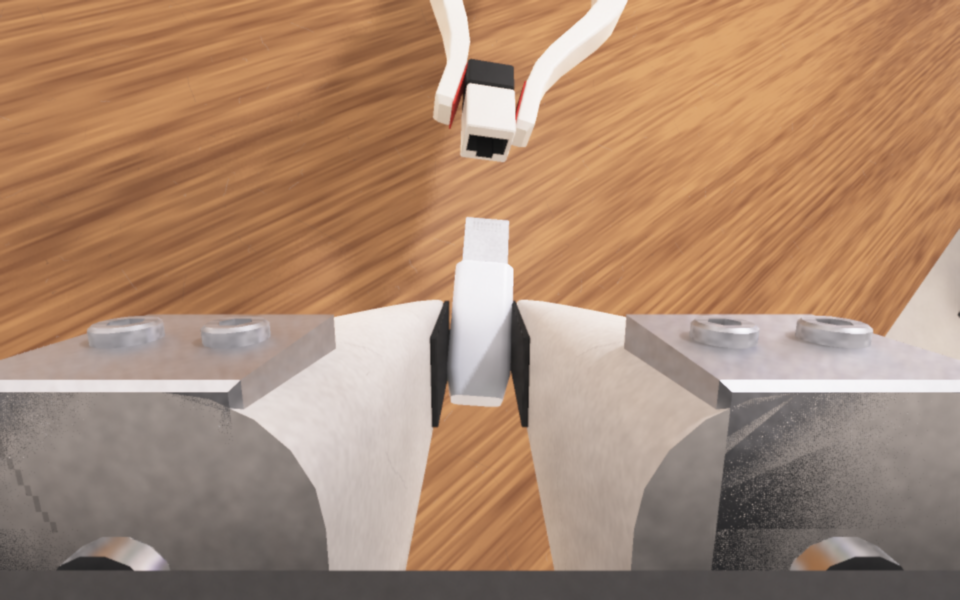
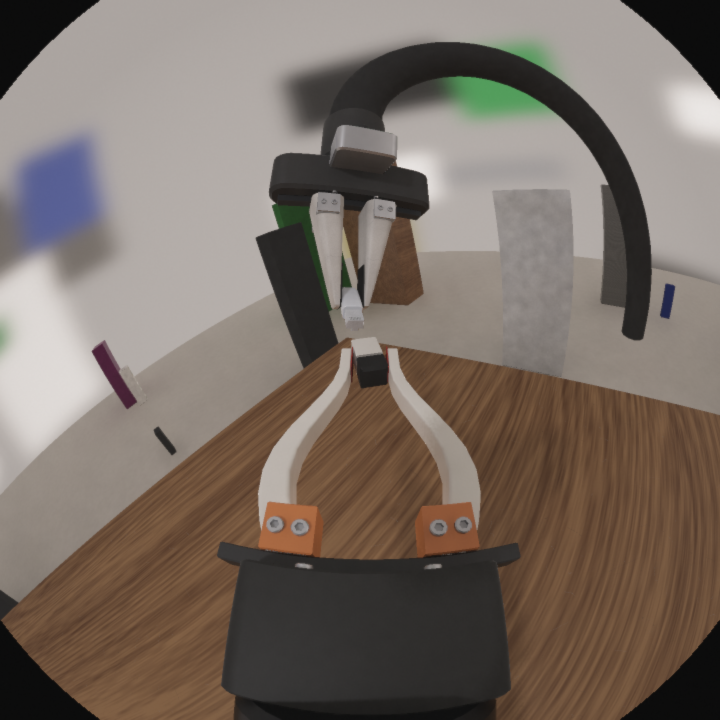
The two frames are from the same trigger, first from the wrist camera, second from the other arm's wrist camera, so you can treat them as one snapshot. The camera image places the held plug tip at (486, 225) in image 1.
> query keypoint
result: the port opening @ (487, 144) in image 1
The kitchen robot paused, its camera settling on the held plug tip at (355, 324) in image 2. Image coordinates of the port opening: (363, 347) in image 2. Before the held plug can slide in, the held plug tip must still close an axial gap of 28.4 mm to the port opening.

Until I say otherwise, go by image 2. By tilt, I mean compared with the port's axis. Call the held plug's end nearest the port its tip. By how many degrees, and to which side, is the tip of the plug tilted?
4° to the left
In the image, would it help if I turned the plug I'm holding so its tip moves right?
Yes
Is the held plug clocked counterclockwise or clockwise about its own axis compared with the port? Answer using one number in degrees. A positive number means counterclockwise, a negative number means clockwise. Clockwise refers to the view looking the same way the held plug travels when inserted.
6
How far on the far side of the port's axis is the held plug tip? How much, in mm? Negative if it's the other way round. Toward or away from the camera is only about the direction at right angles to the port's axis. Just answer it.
-0.1
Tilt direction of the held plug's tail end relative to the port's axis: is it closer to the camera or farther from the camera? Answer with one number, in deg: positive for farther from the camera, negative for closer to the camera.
-2
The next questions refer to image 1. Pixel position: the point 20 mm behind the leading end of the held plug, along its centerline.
(482, 289)
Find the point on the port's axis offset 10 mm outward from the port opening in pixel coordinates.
(486, 171)
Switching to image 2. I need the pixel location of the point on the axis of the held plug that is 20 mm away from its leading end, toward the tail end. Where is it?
(351, 309)
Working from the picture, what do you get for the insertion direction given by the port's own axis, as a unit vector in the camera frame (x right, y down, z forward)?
[0.19, 0.59, -0.79]
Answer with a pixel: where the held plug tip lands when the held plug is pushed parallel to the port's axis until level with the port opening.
(363, 347)
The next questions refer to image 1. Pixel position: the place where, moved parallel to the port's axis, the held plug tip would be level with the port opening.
(487, 144)
